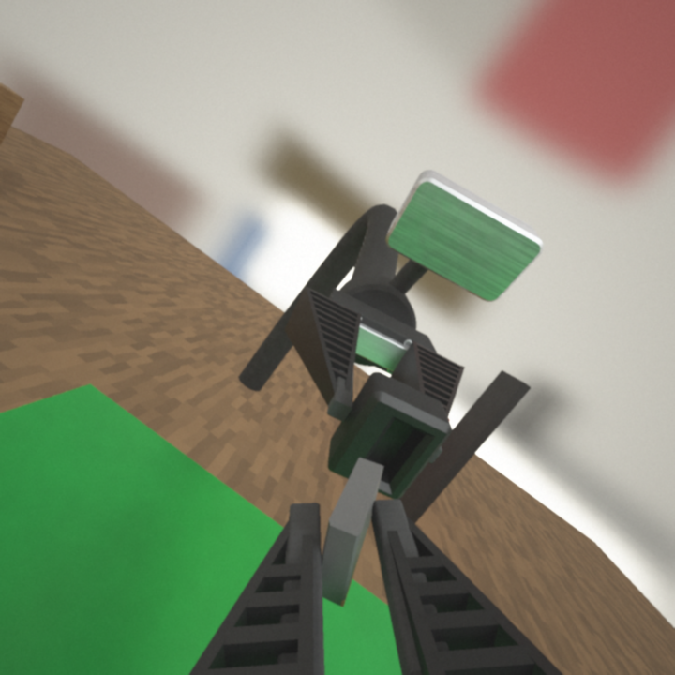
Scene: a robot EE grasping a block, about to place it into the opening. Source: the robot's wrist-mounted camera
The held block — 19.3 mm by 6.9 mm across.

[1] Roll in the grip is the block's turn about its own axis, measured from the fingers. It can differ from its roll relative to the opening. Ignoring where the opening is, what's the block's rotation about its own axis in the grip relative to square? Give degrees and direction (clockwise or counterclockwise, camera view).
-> 10° clockwise

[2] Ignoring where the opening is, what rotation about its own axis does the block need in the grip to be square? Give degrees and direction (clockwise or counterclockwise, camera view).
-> 10° counterclockwise

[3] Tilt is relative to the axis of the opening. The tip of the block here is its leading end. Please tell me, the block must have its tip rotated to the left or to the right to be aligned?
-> To the left.

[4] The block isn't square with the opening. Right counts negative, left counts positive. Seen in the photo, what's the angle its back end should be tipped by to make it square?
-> -14°

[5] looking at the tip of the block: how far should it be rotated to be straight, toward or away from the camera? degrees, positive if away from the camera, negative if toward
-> -11°

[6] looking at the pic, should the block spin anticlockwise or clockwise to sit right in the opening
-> clockwise

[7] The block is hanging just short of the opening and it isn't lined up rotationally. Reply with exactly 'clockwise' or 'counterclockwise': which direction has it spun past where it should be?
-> counterclockwise

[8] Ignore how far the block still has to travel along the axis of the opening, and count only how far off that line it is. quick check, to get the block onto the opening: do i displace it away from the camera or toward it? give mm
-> away from the camera, 5.7 mm

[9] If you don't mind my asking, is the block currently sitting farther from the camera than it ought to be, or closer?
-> closer

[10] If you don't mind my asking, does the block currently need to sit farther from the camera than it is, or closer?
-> farther

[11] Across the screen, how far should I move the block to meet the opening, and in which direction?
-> 9.2 mm to the right
